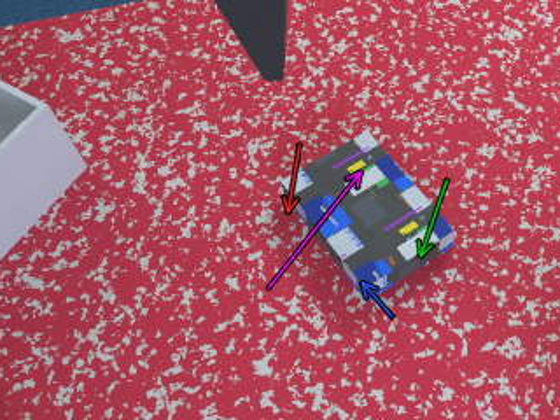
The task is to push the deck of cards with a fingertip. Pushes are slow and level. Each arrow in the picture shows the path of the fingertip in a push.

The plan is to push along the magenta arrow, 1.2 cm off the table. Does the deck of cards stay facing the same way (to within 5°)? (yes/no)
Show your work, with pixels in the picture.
The push goes from [268, 288] to [360, 172].
In the picture, it goes mostly up.
The center of mass is at [367, 213].
The push's line passes left of the center of mass.
Pushing up, left of the center of mass, turns it clockwise.
Answer: no
